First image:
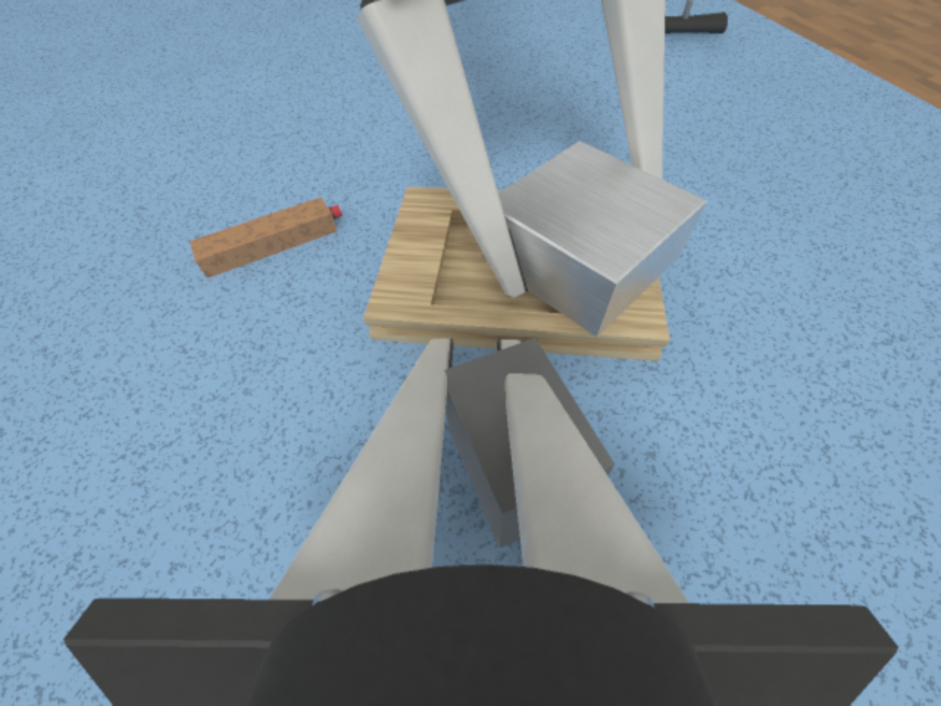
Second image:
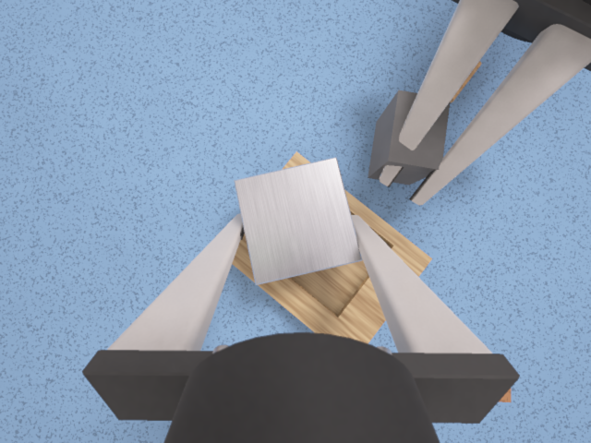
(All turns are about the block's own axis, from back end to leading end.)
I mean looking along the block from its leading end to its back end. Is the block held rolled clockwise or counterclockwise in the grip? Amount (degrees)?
Clockwise, 13 degrees
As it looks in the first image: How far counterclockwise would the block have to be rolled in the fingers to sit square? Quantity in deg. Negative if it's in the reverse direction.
-13
